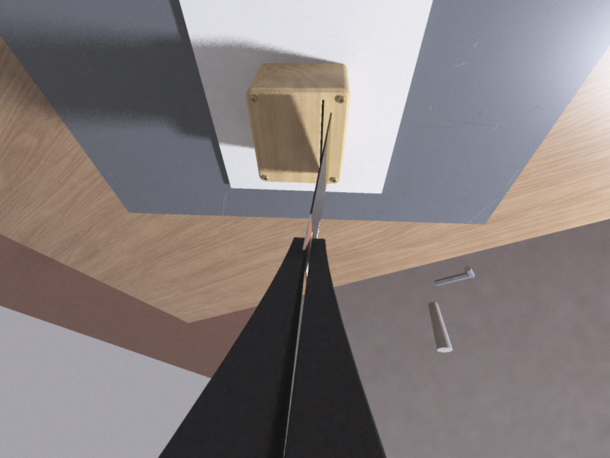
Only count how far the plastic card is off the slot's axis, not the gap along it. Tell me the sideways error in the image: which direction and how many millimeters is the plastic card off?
Right, 5.4 mm
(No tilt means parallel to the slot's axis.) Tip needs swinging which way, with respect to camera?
Away from the camera.
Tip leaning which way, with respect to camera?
Toward the camera.
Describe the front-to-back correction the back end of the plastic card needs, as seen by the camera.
Leaning toward the camera
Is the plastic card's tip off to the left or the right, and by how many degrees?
The right, 6.3°
